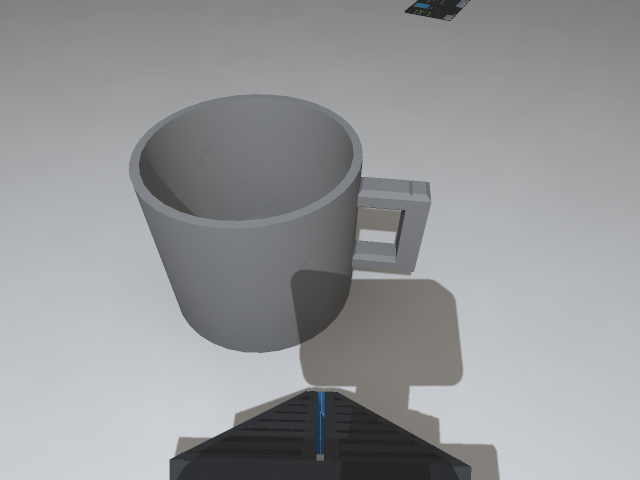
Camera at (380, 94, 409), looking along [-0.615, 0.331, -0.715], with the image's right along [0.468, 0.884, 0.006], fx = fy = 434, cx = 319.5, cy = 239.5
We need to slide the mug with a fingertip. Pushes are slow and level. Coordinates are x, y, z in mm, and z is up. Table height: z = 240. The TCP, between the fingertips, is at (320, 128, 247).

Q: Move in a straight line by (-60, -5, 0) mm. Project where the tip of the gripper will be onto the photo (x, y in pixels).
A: (250, 300)

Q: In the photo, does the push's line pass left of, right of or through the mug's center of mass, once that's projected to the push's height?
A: Left of it

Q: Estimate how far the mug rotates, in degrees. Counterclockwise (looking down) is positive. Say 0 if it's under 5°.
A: -20
